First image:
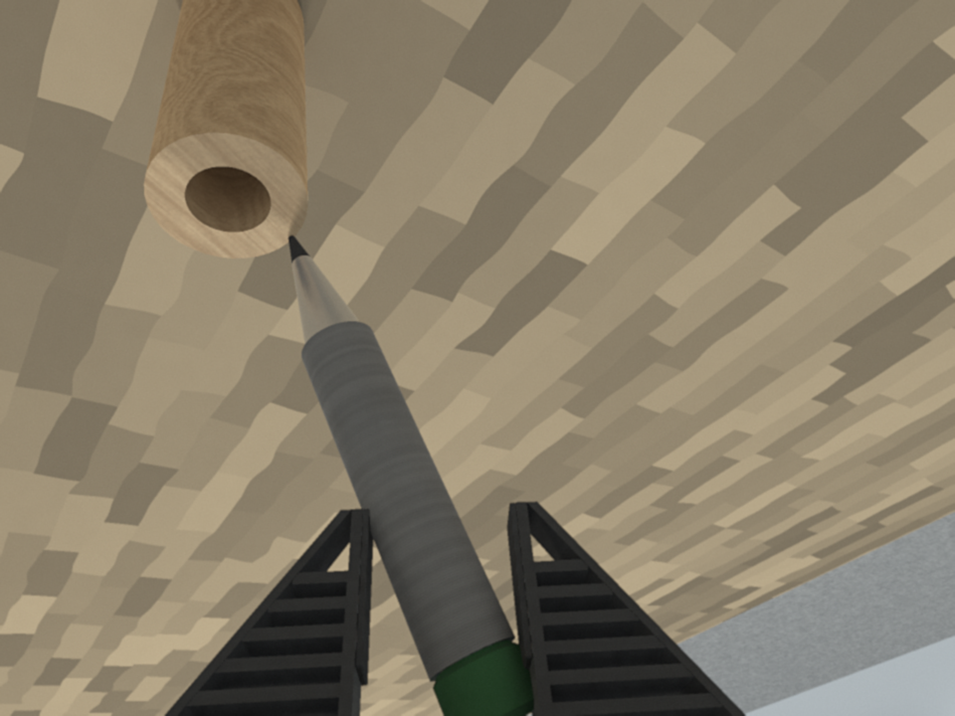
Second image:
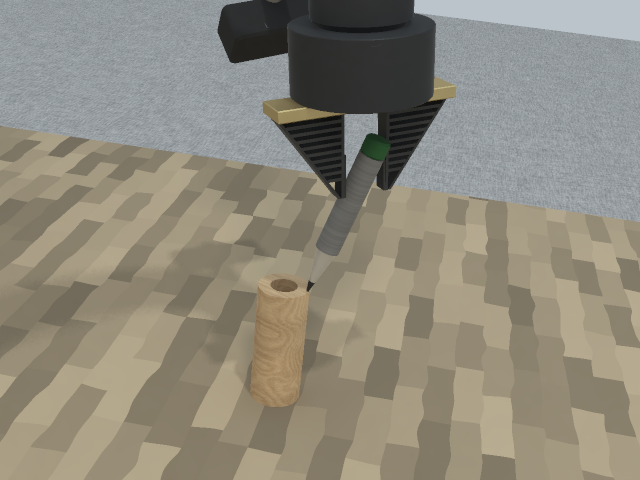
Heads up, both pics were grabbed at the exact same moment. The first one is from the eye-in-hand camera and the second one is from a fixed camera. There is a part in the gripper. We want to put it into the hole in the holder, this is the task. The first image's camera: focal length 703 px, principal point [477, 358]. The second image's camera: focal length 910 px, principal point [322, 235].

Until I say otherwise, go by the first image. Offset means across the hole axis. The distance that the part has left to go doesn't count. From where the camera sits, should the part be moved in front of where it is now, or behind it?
in front
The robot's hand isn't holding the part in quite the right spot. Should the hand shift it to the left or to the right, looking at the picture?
It should shift it to the left.
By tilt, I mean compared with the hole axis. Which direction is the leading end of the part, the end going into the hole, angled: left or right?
left
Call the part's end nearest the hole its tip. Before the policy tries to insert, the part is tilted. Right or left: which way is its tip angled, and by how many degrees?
Left, 17 degrees
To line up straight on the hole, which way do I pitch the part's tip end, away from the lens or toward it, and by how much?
Away from the lens, 3°
